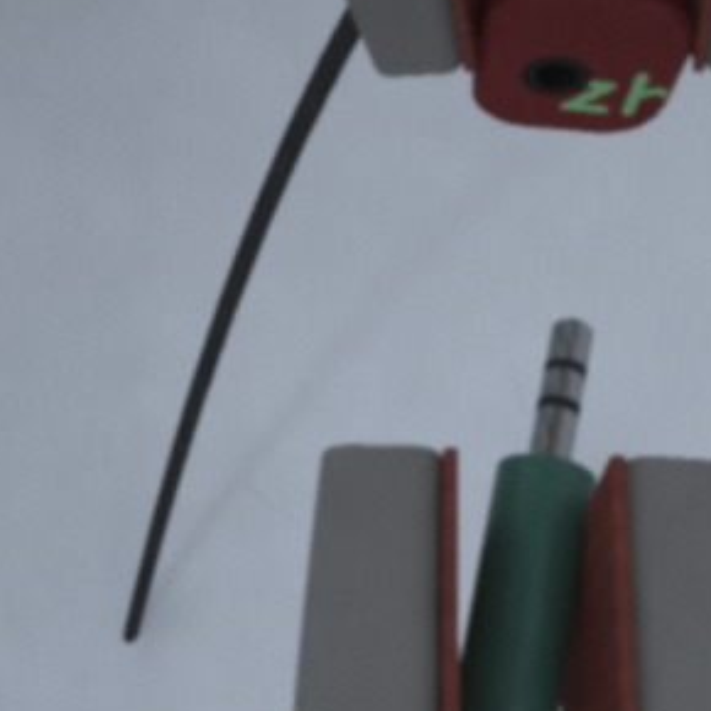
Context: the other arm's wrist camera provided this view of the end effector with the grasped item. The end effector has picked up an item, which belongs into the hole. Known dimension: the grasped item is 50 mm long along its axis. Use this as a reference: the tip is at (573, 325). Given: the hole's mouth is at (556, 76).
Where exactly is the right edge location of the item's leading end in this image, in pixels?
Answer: (588, 327)
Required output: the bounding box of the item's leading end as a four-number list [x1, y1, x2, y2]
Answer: [559, 317, 588, 333]
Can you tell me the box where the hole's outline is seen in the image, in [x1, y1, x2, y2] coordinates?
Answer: [534, 64, 578, 88]
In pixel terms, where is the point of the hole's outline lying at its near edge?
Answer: (556, 64)
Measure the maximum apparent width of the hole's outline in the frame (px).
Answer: 44 px
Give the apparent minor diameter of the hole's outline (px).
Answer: 24 px
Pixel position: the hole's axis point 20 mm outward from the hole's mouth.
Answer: (555, 263)
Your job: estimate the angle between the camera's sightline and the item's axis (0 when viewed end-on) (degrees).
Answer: 59 degrees
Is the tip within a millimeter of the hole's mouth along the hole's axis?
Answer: No
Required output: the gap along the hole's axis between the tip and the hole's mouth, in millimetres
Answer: 26 mm
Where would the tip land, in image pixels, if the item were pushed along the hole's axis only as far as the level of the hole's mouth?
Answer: (573, 73)
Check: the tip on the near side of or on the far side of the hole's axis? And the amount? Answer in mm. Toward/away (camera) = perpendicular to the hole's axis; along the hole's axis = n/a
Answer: 0 mm
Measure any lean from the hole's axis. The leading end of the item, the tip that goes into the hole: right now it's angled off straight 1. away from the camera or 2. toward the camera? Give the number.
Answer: 1
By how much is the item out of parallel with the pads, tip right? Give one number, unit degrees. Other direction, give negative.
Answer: 10
